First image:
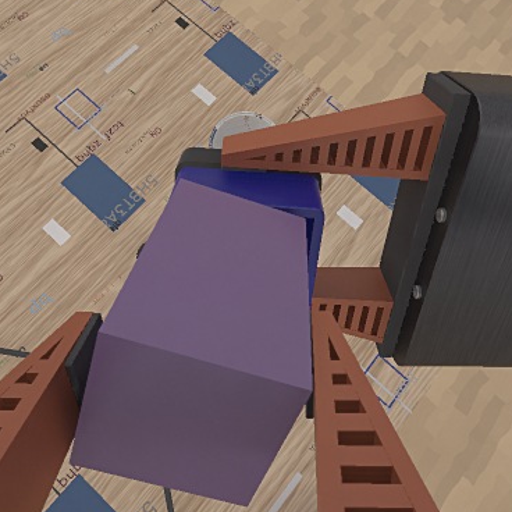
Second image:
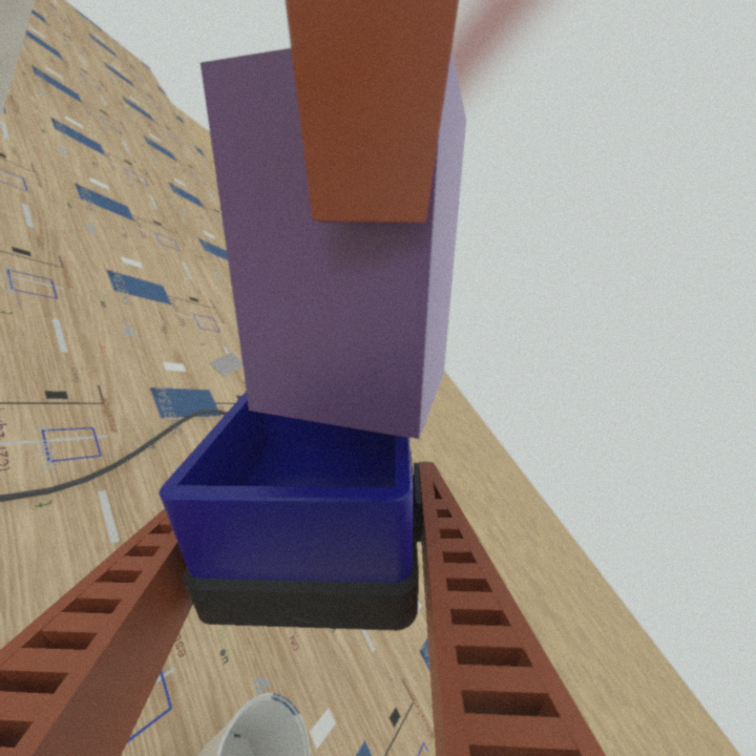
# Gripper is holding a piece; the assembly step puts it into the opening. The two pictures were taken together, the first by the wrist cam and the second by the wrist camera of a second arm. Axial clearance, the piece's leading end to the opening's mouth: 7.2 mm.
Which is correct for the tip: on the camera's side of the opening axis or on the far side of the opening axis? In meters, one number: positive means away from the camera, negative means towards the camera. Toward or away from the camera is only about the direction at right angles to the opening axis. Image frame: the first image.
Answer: -0.0119
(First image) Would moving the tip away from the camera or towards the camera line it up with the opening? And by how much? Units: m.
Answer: Away, 0.0119 m
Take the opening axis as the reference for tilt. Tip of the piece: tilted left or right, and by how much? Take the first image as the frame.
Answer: Right by 3°
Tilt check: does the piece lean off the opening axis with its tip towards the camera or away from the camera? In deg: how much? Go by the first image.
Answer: Away, 2 degrees
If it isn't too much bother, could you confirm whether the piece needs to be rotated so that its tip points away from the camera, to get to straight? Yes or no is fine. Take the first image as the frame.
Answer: No
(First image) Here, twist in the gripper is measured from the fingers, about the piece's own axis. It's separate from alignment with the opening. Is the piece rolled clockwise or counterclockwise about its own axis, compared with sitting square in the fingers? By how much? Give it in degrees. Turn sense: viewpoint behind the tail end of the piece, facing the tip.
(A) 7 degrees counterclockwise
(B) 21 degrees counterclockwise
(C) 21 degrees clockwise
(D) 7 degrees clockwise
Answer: C
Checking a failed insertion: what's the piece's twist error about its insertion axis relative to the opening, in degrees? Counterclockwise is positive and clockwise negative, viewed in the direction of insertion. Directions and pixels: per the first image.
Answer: -14°
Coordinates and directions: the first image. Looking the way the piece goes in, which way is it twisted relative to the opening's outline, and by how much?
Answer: Clockwise, 14°
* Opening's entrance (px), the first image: (242, 268)
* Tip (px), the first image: (225, 250)
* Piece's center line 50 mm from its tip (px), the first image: (191, 392)
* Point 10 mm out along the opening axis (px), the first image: (241, 288)
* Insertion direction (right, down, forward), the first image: [-0.01, -0.49, 0.87]
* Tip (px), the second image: (359, 388)
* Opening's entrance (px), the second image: (309, 425)
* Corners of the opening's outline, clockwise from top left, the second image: (257, 388), (395, 386), (395, 487), (176, 485)
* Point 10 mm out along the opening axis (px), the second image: (304, 388)
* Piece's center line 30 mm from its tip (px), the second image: (358, 259)
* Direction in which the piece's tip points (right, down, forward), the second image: [-0.01, 0.93, 0.37]
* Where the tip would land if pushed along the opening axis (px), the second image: (361, 414)
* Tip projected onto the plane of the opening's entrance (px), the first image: (227, 236)
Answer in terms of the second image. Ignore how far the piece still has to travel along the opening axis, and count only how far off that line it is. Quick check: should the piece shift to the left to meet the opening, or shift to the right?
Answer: It should shift to the left.
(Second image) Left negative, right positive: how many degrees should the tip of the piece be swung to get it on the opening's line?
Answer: 3°
